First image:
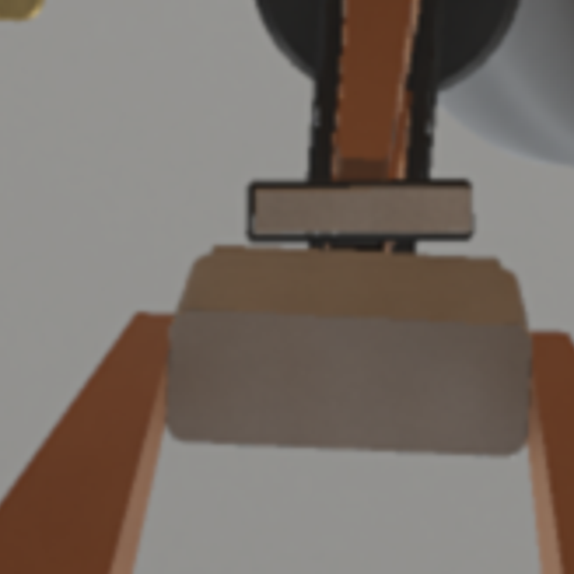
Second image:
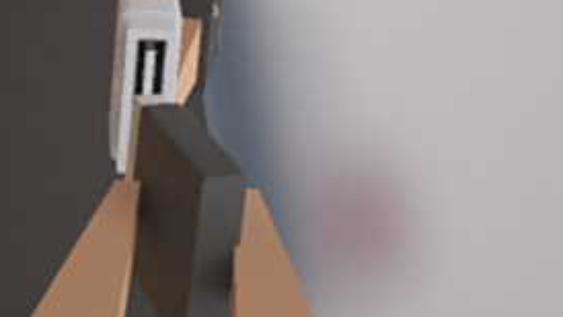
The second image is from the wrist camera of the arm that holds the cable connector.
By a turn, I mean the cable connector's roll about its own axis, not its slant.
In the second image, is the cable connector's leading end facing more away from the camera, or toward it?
Away
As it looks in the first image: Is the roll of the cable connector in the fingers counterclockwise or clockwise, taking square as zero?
Counterclockwise
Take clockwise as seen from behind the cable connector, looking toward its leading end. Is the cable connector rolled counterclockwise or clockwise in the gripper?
Clockwise
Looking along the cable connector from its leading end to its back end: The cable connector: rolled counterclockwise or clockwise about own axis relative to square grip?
Counterclockwise
